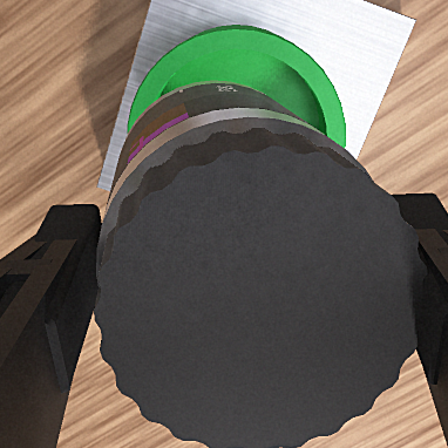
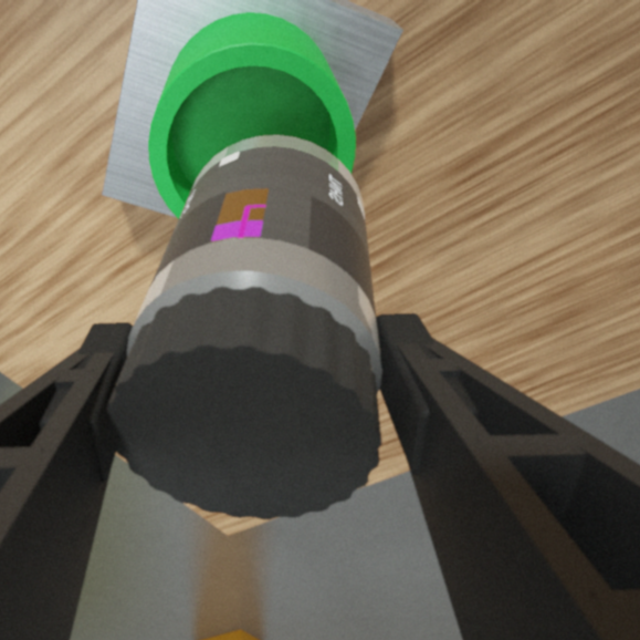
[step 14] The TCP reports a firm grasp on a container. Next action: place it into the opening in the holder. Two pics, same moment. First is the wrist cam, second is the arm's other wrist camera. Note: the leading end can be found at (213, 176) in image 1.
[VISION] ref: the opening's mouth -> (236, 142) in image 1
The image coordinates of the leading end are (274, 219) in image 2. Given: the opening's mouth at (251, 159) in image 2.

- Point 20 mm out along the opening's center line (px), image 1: (236, 159)
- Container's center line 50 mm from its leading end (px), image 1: (245, 260)
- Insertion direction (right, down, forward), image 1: [0.02, -0.32, 0.95]
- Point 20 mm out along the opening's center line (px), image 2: (253, 189)
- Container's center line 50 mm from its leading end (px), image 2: (252, 366)
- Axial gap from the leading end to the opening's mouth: 36.1 mm
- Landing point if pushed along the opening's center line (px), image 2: (268, 159)
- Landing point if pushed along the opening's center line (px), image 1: (218, 142)

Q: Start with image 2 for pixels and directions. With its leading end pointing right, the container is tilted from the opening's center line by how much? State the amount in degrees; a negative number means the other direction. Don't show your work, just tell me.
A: 7

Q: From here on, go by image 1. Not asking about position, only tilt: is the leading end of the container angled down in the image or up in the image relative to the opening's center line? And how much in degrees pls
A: Down, 1°
